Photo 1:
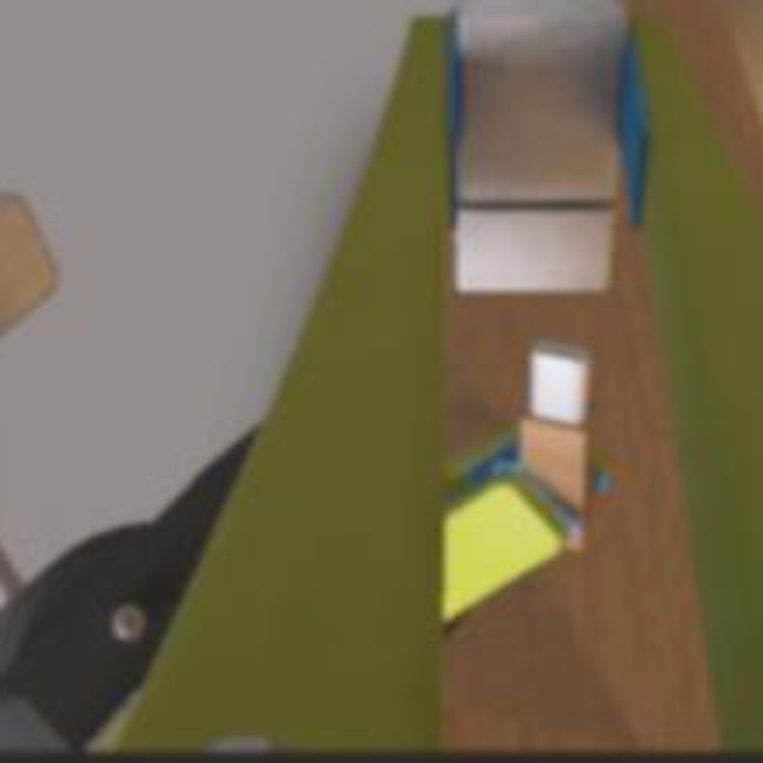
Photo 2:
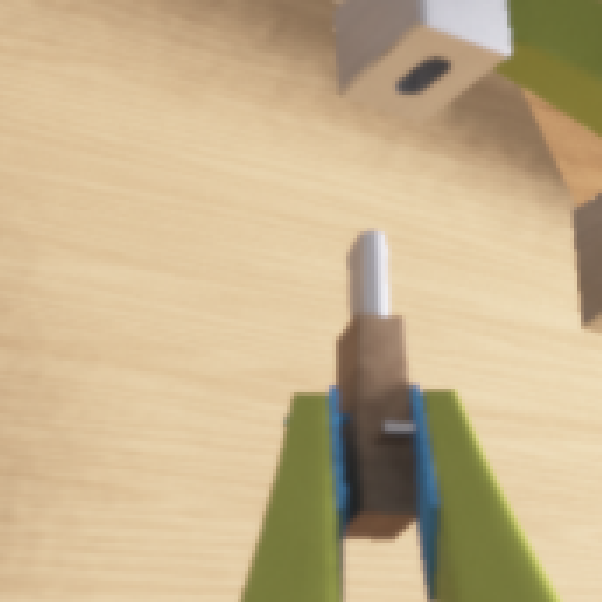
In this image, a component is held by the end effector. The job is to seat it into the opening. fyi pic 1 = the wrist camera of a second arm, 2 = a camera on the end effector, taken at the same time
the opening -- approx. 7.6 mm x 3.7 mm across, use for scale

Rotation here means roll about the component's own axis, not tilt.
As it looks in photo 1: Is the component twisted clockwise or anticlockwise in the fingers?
anticlockwise
